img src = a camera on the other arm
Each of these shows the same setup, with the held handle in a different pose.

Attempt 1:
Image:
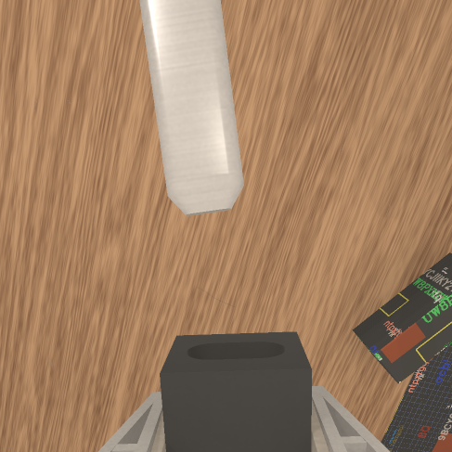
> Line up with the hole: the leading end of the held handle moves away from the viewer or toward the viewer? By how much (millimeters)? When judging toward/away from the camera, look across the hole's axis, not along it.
toward, 0.6 mm
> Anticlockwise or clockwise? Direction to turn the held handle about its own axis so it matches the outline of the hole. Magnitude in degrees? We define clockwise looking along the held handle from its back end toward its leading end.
anticlockwise, 1°

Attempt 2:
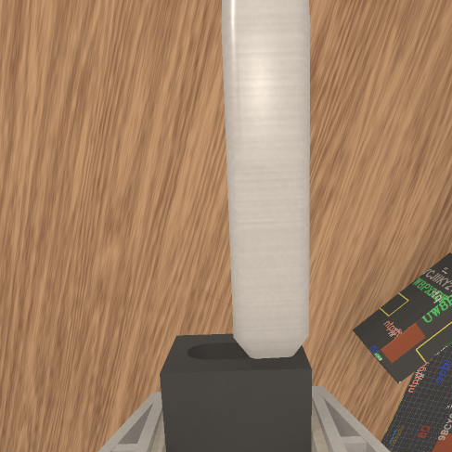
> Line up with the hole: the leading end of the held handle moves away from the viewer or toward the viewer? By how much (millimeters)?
away, 4.3 mm
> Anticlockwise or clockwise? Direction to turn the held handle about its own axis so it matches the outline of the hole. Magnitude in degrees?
clockwise, 3°

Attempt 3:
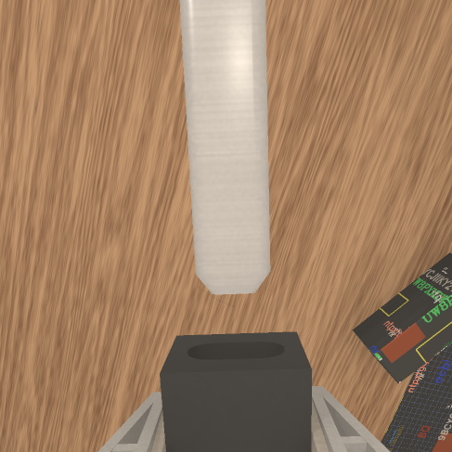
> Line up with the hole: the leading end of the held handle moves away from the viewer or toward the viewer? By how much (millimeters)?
0.0 mm
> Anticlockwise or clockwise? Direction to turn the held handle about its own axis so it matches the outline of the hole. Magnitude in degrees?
0°

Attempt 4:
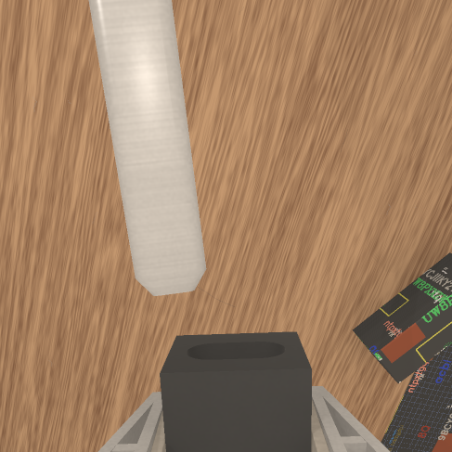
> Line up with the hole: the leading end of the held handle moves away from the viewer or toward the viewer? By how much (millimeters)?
toward, 5.5 mm
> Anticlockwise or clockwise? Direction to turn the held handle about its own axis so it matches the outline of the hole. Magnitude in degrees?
clockwise, 7°
